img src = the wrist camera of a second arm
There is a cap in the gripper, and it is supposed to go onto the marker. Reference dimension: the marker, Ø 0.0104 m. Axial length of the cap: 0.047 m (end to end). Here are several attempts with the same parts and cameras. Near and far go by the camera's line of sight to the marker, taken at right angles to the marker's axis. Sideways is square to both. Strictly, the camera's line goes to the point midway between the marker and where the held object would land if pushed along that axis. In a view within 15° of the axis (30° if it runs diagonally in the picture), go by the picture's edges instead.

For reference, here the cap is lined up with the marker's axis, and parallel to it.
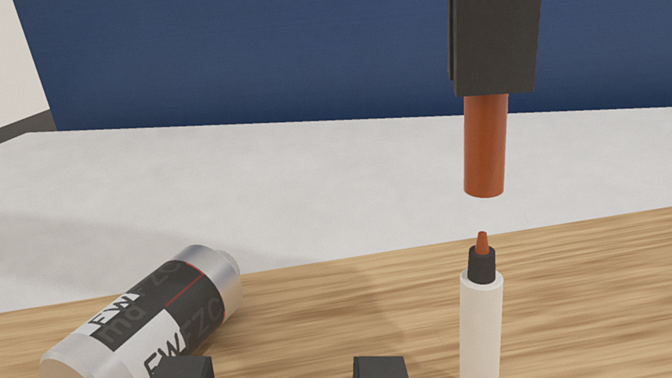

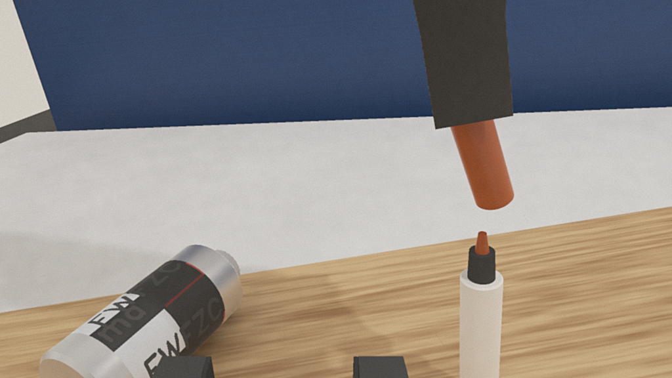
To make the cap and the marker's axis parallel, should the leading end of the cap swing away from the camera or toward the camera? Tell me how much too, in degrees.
Toward, 14 degrees
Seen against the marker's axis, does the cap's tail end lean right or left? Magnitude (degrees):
Left, 14 degrees
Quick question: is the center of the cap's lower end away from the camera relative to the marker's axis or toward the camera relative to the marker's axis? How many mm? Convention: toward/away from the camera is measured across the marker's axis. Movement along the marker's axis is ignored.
Away, 2.1 mm
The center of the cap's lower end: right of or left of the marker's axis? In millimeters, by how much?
Right, 3.8 mm
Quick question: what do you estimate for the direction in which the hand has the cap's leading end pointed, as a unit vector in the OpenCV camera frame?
[0.40, 0.77, 0.49]

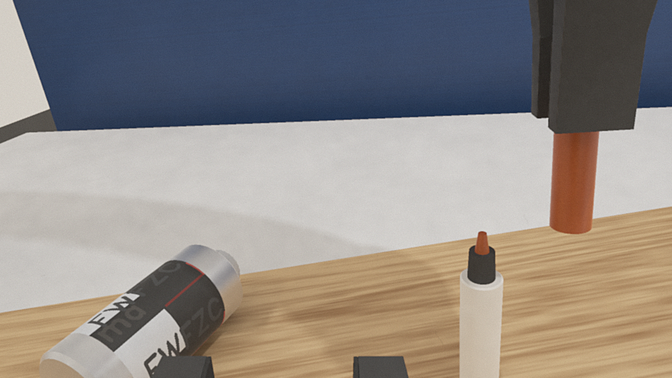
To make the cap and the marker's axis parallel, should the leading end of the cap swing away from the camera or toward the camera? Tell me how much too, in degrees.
Away, 5 degrees
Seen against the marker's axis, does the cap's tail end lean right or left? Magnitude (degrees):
Left, 2 degrees
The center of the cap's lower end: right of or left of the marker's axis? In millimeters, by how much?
Right, 28.6 mm
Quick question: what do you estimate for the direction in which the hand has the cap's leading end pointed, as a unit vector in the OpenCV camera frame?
[0.10, 0.94, 0.32]

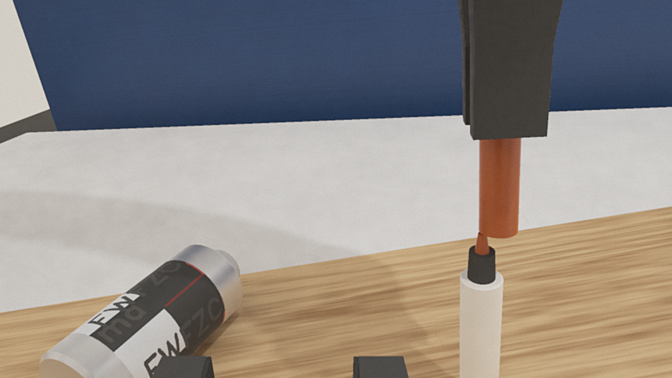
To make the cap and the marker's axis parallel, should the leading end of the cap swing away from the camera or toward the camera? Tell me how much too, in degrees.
Away, 6 degrees
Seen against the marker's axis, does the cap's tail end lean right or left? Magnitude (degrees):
Left, 1 degree
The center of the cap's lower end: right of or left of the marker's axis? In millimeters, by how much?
Right, 5.3 mm
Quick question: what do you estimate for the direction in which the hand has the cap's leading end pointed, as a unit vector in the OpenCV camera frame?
[0.09, 0.95, 0.31]

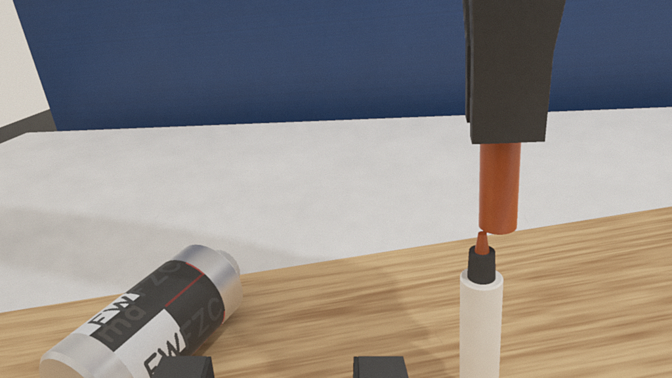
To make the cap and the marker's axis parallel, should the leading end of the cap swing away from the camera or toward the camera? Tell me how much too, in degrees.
Away, 1 degree
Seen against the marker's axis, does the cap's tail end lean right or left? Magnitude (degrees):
0 degrees
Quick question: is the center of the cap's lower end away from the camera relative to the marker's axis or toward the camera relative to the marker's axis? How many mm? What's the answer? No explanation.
Away, 5.2 mm
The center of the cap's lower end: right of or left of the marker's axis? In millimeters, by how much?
Right, 5.1 mm
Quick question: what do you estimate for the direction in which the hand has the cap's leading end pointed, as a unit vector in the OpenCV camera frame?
[0.10, 0.92, 0.38]

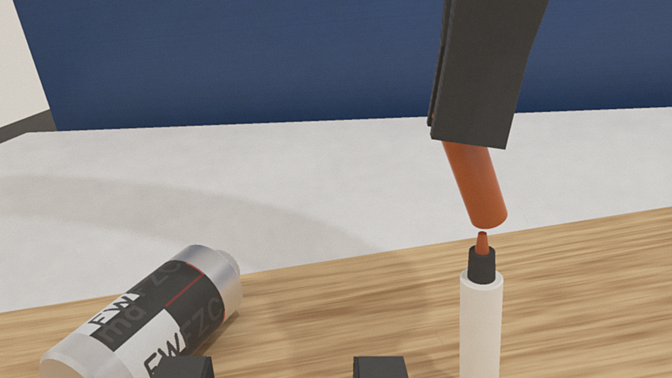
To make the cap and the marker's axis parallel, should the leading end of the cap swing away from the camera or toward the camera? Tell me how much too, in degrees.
Toward, 15 degrees
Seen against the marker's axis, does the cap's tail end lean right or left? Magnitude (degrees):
Left, 15 degrees
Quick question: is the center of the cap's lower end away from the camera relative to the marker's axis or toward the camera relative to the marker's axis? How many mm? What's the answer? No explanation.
Away, 5.6 mm
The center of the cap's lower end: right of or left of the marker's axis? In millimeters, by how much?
Right, 2.1 mm
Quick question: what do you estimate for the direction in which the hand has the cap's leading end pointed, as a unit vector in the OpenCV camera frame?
[0.41, 0.76, 0.51]

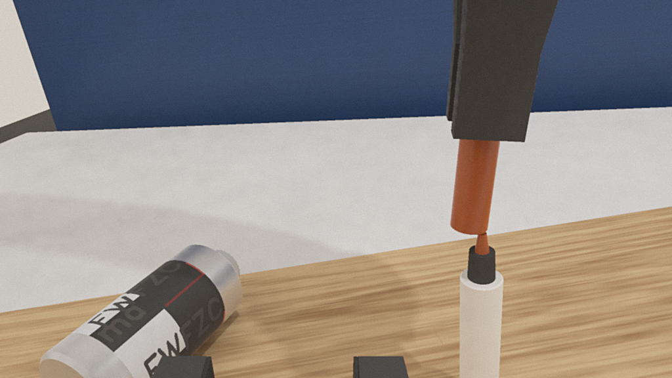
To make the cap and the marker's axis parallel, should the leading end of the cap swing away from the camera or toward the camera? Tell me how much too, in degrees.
Away, 3 degrees
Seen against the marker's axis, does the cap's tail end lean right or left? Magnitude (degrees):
Right, 6 degrees
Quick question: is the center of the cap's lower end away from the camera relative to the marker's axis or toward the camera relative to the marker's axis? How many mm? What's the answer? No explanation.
Away, 2.2 mm
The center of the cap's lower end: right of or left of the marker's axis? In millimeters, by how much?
Left, 4.8 mm
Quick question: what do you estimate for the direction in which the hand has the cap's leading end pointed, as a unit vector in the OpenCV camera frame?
[-0.01, 0.93, 0.37]

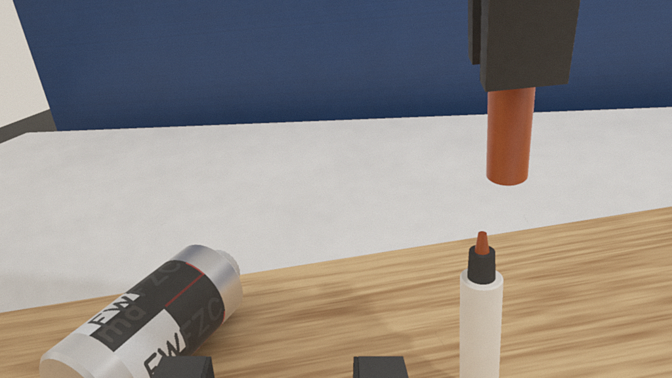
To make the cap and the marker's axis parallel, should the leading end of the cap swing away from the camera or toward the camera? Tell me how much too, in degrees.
Toward, 9 degrees
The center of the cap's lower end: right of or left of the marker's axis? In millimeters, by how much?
Right, 7.4 mm
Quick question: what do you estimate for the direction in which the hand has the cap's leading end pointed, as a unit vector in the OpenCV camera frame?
[0.14, 0.84, 0.52]
